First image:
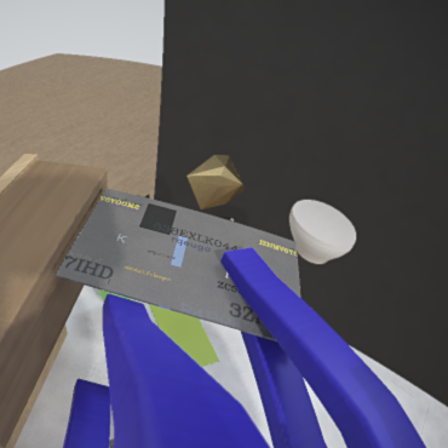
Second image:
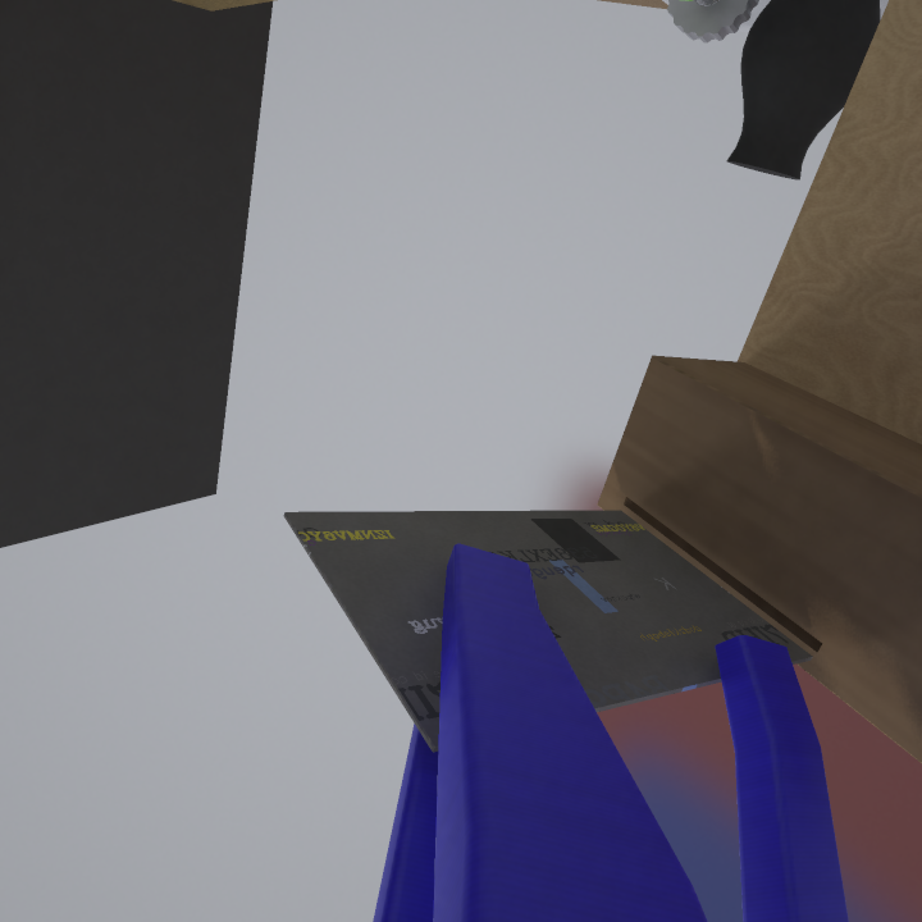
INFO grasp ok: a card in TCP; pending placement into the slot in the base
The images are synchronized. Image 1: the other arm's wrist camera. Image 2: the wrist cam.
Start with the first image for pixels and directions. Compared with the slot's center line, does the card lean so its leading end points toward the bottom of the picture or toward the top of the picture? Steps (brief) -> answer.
Leading end at (83, 226)
50 mm back along its center line: (212, 261)
If it were straight, that would be at (214, 253)
The difference has a component of 7.8 px toward the bottom of the picture
At about 2.75 px/mm, that's 7.8 / 2.75 = 2.8 mm
Its tail end leans asin(2.8 / 50) = 3° that way, so its leading end points toward the top of the picture
Answer: Up
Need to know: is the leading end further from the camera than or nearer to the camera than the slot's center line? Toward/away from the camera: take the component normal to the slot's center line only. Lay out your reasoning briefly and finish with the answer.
The first image: leading end at (83, 226), slot at (79, 226)
The second image: leading end at (704, 575), slot at (709, 564)
Let g be the gap along the axis, d the offset away from the first image's camera, and s the offset downward in the first image
s ≈ -0.3 mm
In the first image it looks 1.8 mm out along the axis: 0.95 g + 0.33 d = 1.8
In the second image it looks 2.1 mm across the axis (down is positive): -0.99 d - 0.1 s = 2.1
Solving: g = 2.6 mm, d = -2.1 mm
Answer: Nearer
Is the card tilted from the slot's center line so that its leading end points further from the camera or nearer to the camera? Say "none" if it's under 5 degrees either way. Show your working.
If it were straight, the card would be seen about 72° from end-on
It's seen about 75° from end-on
Its tail end leans 75 - 72 = 3° further from the camera, so its leading end points nearer to the camera
Answer: none
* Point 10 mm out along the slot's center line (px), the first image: (103, 230)
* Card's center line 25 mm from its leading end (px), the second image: (626, 583)
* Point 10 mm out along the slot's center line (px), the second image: (679, 570)
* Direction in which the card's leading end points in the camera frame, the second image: [0.81, 0.04, 0.59]
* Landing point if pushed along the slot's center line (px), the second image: (711, 574)
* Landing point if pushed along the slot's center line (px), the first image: (77, 224)
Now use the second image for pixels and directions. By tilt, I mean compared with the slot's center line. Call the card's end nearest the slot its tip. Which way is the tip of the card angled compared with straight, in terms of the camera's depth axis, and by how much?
Away from the camera, 3°
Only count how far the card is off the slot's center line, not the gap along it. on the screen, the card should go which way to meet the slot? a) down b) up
b
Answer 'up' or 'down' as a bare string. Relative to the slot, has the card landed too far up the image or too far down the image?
down
